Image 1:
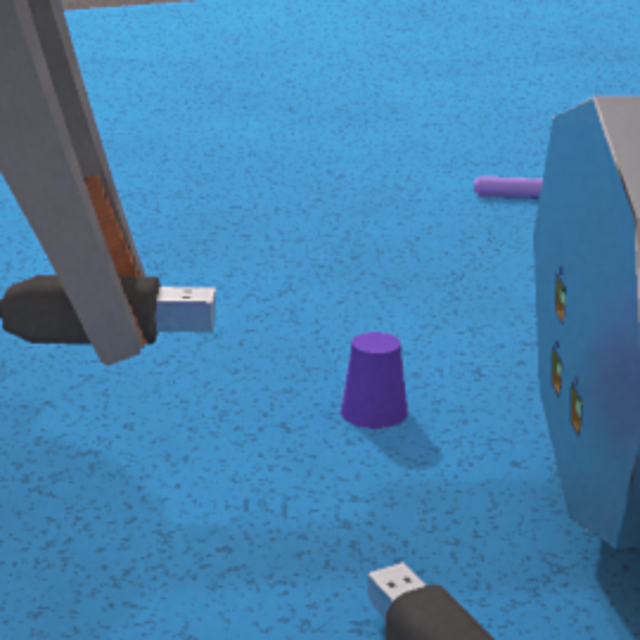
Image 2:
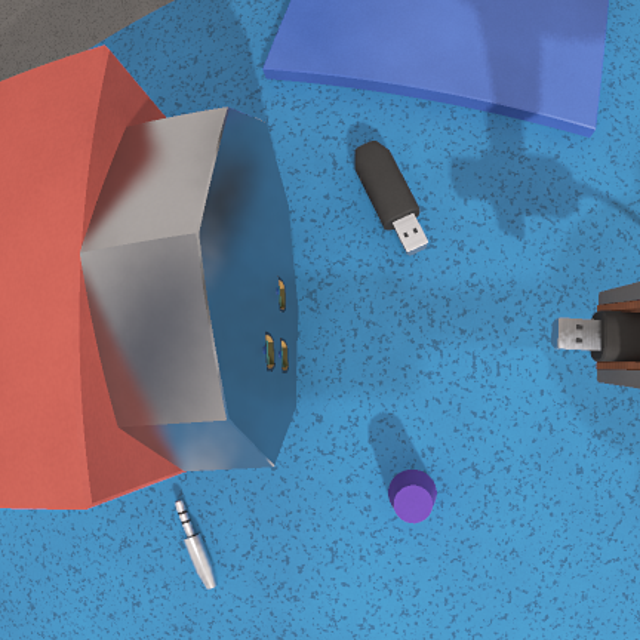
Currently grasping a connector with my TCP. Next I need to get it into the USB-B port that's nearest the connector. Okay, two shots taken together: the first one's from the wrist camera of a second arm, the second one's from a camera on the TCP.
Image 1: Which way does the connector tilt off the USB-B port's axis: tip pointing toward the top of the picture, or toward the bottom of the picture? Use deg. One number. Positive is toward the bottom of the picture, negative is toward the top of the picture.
2
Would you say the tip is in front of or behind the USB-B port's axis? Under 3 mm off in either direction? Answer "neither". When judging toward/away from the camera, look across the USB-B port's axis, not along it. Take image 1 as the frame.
neither
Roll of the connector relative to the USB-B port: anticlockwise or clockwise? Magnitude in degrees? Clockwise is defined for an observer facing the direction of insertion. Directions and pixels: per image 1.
Anticlockwise, 2°
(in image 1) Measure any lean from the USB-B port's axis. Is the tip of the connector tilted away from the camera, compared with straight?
No
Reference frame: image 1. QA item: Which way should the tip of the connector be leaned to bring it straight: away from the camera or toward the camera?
The tip should be leaned 5° away from the camera.
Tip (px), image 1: [214, 311]
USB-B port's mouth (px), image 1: [560, 299]
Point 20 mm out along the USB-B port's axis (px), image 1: [470, 301]
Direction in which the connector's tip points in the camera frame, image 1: [1.00, 0.02, 0.05]
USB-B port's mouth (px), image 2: [270, 352]
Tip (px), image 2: [554, 333]
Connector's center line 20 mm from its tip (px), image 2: [623, 337]
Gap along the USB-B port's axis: 75.0 mm
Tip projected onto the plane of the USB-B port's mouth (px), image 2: [270, 352]
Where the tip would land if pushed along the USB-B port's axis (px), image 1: [560, 302]
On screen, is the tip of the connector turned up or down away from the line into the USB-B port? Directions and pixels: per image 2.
up
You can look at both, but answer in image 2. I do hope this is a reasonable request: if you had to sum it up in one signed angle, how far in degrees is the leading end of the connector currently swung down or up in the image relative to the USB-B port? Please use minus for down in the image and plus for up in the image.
+5°
